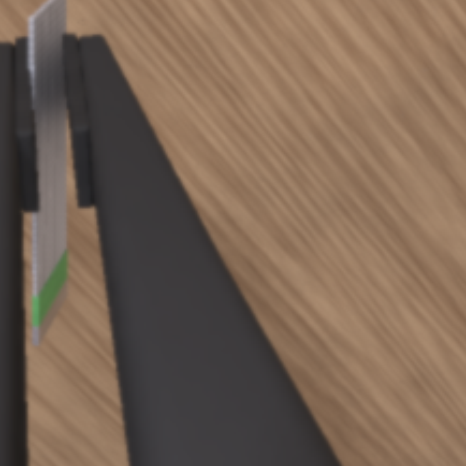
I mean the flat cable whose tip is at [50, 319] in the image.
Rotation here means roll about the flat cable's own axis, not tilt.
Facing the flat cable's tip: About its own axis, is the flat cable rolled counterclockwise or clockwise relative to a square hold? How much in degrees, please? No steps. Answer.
Counterclockwise, 22.6°
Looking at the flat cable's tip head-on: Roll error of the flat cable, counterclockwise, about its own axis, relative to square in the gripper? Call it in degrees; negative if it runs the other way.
22.6
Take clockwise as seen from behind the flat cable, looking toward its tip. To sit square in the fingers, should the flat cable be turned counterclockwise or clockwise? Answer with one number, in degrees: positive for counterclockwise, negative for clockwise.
22.6
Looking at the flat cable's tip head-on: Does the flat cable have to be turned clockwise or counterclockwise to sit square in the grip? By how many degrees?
Clockwise, 22.6°
